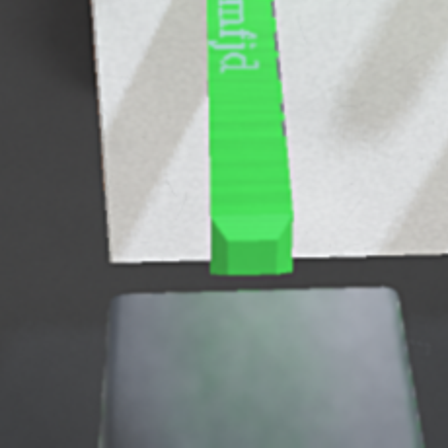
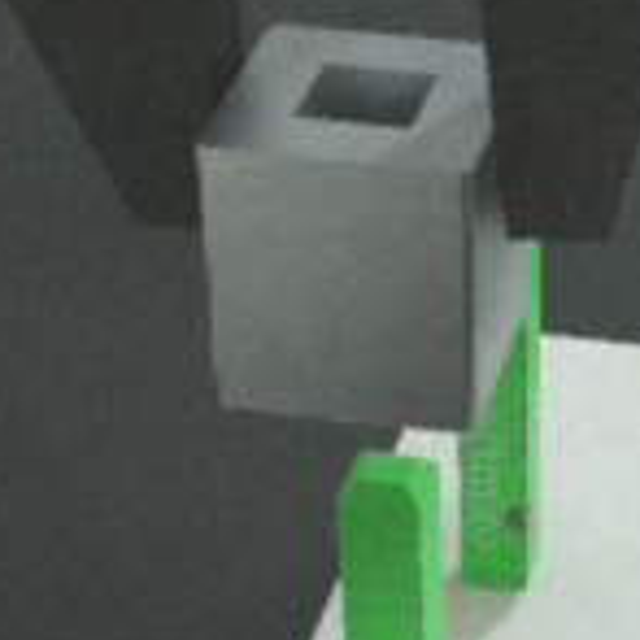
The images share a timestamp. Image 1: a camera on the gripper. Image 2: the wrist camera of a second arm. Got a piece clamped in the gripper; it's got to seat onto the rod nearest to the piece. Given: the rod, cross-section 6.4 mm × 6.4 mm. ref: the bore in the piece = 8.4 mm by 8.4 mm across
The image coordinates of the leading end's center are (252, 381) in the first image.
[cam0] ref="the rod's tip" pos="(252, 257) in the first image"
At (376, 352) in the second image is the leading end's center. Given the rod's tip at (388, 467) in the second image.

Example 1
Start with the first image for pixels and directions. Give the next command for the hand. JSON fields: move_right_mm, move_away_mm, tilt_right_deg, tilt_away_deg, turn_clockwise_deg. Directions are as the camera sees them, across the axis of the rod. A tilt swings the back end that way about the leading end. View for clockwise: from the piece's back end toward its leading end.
{"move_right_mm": 0.4, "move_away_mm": -0.4, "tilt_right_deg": 0, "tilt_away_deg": 0, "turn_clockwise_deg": 0}

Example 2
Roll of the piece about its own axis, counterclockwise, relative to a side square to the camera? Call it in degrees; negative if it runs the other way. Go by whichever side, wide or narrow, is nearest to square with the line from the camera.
-2

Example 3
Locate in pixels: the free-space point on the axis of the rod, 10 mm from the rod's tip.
(258, 370)

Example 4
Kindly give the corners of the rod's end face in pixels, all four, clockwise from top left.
(227, 240), (277, 239), (276, 273), (227, 275)

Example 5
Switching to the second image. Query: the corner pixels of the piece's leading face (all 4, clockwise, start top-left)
(287, 273), (530, 299), (475, 439), (212, 409)

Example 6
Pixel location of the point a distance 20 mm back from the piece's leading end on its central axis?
(367, 110)

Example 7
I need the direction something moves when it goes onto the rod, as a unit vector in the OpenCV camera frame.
[-0.03, 0.85, 0.53]

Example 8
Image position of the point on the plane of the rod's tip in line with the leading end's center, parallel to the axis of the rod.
(381, 470)

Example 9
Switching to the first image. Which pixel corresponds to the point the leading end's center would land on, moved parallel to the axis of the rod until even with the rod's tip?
(246, 261)
